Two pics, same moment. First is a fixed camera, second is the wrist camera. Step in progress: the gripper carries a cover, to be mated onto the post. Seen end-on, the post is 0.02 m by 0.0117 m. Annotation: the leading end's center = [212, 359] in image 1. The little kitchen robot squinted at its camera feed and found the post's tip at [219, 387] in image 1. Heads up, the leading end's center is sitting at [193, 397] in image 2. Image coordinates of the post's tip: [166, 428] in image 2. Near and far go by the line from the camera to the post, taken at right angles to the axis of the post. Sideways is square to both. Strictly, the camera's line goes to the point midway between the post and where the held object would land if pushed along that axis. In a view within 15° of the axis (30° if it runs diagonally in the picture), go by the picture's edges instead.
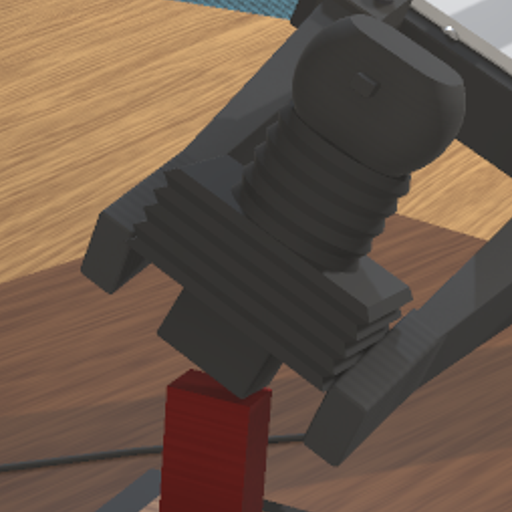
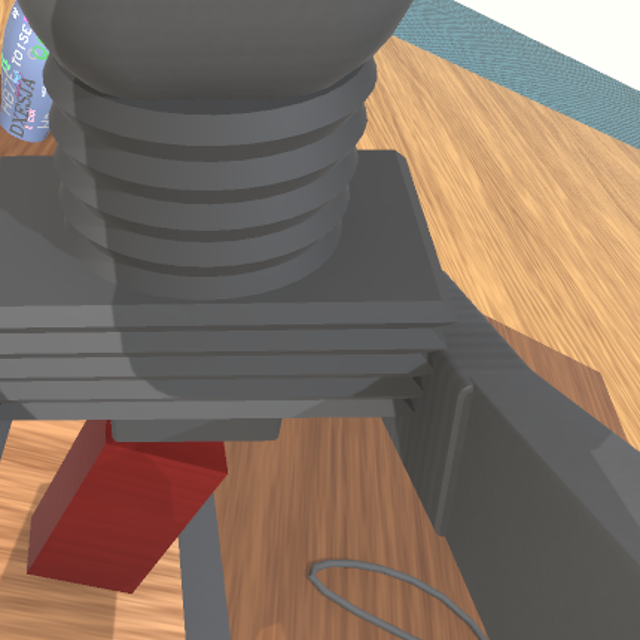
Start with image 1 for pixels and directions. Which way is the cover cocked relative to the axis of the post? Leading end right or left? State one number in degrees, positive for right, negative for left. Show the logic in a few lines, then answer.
Leading end at [212, 359]
50 mm back along its center line: [329, 172]
If it were straight, that would be at [227, 139]
The difference has a component of 104.0 px right
At about 4.82 px/mm, that's 104.0 / 4.82 = 21.6 mm
Its top leans asin(21.6 / 50) = 26° that way, so its leading end points left
=> -26
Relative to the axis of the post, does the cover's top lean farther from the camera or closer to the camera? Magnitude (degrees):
Closer, 3°
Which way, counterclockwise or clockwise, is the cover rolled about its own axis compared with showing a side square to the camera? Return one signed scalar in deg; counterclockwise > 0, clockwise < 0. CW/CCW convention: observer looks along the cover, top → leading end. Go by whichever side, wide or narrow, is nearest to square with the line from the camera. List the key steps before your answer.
Across its leading end, its midline runs from [169, 326] to [255, 392]
Square to the camera, that would run from [165, 330] to [259, 389]
So it's rolled about 14° clockwise
=> -14
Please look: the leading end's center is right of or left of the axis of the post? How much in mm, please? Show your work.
Leading end at [212, 359], post at [219, 387]
Gap along the axis ≈ 6.7 mm
Pushed straight on, it lands at [210, 387]
Its miss has a component of 9.1 px left
Scale that way ≈ 4.57 px/mm
Offset = 9.1 / 4.57 = 2.0 mm
=> Left, 2.0 mm
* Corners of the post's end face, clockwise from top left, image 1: [166, 385], [190, 368], [272, 389], [249, 406]
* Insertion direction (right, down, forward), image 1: [-0.03, 0.93, 0.37]
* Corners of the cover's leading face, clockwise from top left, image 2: [114, 356], [269, 355], [279, 441], [112, 443]
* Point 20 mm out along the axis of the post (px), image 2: [225, 341]
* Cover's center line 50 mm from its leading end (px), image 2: [206, 117]
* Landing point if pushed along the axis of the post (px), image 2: [175, 424]
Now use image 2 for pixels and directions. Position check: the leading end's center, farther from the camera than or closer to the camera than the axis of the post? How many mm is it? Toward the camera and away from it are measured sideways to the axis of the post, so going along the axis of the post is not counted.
Farther, 1.9 mm
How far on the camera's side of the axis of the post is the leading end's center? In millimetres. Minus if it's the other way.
-1.9
